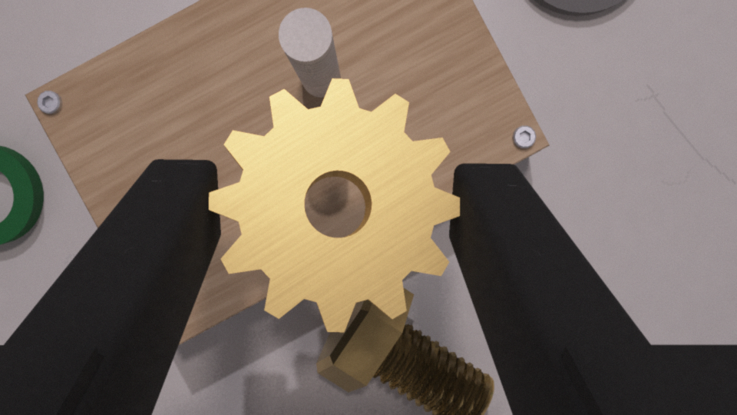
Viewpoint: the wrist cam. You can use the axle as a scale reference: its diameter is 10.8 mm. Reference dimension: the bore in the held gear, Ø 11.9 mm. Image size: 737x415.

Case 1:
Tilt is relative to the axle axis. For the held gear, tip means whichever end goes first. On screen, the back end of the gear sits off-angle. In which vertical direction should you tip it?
Down
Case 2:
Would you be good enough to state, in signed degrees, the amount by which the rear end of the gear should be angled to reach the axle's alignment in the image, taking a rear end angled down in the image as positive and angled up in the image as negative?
+4°
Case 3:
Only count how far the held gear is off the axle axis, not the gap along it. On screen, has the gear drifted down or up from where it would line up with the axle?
Down
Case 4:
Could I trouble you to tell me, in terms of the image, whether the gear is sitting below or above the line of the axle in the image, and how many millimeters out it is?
Below, 34.8 mm
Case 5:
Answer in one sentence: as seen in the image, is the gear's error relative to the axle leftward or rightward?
Its error is rightward.
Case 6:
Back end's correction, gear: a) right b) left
b
